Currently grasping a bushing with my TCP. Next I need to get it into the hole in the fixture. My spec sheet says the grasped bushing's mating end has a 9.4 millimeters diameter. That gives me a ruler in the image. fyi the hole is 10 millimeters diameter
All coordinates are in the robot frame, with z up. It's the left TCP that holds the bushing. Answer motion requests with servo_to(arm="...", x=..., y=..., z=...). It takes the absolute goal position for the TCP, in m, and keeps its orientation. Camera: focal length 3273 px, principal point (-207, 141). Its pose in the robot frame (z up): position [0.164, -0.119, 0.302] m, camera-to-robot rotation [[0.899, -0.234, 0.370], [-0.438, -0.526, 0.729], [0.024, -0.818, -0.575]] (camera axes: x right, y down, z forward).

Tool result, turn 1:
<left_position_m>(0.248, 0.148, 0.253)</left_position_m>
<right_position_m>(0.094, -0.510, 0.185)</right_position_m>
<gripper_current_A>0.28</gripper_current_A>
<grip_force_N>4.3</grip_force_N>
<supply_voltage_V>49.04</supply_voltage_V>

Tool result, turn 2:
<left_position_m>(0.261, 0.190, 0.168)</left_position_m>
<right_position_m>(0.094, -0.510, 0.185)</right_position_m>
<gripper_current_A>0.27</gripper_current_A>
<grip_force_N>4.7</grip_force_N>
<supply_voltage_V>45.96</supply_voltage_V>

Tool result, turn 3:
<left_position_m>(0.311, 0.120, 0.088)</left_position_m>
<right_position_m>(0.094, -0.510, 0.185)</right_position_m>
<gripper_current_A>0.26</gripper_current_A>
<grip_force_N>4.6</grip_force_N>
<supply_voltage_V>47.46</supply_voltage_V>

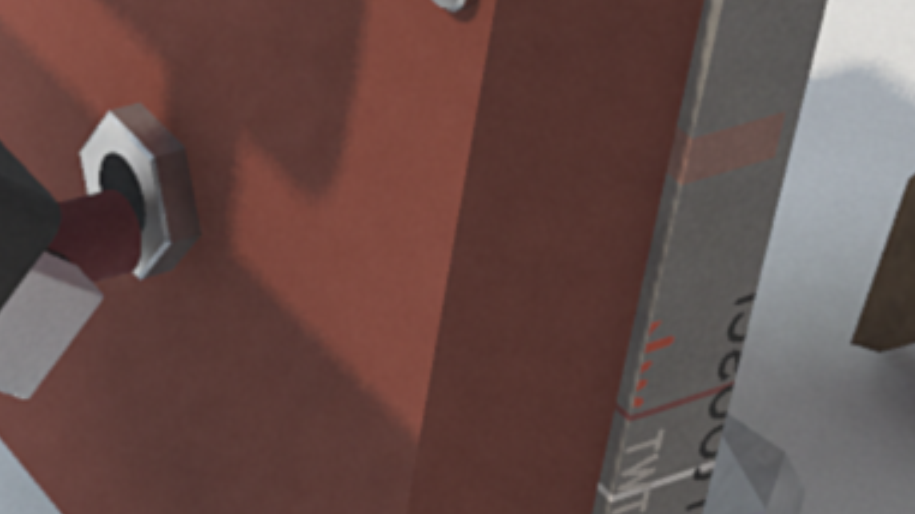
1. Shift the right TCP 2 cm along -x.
servo_to(arm="right", x=0.074, y=-0.510, z=0.185)
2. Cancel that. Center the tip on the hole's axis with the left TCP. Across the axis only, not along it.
servo_to(arm="left", x=0.311, y=0.123, z=0.091)
